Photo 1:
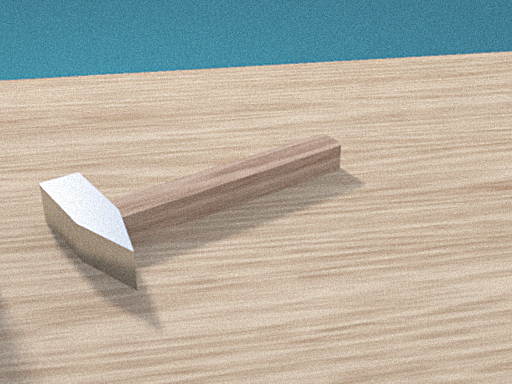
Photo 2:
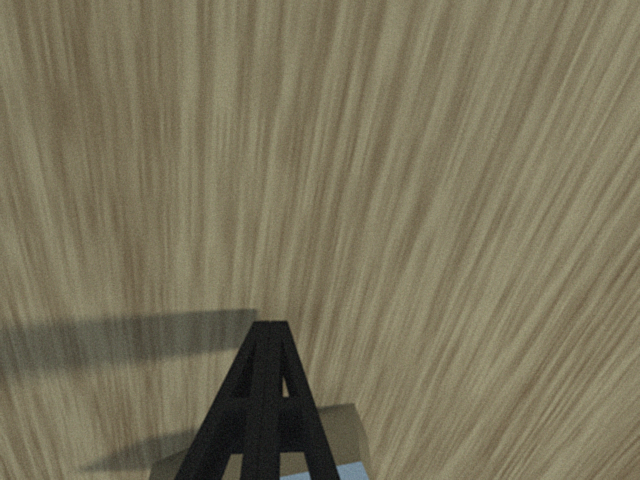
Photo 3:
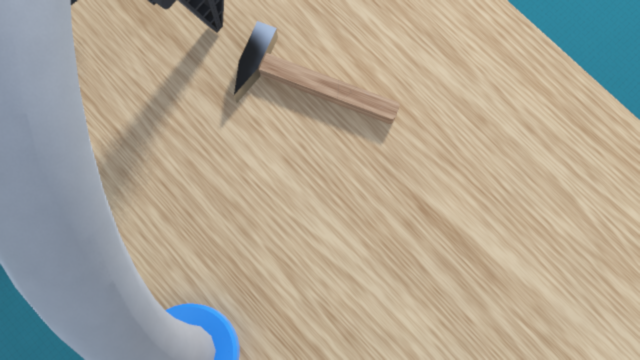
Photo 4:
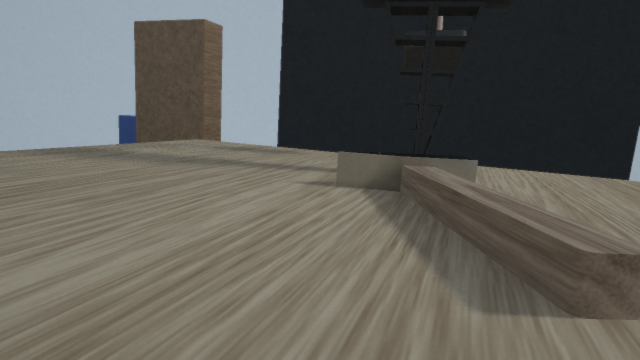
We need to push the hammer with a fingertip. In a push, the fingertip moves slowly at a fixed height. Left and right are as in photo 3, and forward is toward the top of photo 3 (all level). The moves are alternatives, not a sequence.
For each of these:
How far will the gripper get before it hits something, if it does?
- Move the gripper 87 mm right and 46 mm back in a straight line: About 36 mm
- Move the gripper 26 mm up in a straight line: All the way
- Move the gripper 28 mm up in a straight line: All the way
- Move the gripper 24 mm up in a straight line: All the way
